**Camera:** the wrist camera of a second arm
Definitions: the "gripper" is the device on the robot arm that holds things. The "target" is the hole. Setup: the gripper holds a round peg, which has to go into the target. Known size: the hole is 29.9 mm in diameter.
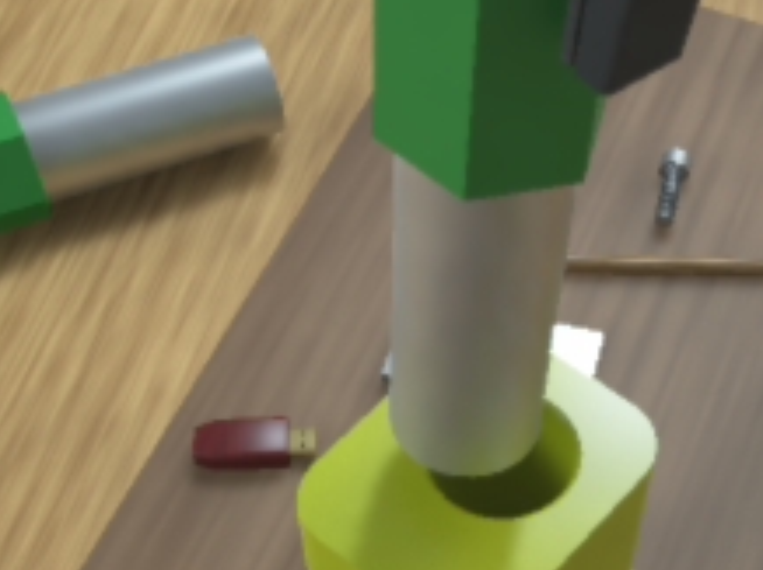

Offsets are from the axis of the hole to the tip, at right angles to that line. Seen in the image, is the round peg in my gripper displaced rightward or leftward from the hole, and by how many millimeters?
Leftward, 7.4 mm
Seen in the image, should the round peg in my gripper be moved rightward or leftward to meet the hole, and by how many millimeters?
Rightward, 7.4 mm
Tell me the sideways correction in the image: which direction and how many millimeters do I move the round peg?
Right, 7.4 mm
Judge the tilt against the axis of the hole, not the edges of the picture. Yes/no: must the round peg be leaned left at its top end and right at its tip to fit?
yes
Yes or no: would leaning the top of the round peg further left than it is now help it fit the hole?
yes
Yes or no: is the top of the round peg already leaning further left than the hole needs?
no
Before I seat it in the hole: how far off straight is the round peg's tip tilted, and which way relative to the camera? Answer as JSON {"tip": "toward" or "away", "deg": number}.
{"tip": "toward", "deg": 4}
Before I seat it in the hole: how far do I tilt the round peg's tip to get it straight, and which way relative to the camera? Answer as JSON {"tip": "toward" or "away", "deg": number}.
{"tip": "away", "deg": 4}
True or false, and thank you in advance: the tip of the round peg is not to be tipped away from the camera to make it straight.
False
